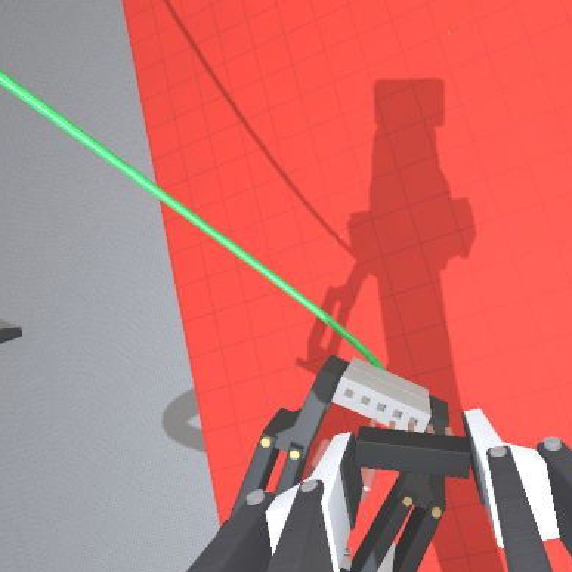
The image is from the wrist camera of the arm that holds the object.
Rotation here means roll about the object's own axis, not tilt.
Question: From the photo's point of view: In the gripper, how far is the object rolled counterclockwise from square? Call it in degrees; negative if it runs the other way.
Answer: -17
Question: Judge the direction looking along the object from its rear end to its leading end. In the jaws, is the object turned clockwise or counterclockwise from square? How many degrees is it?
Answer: 17 degrees clockwise
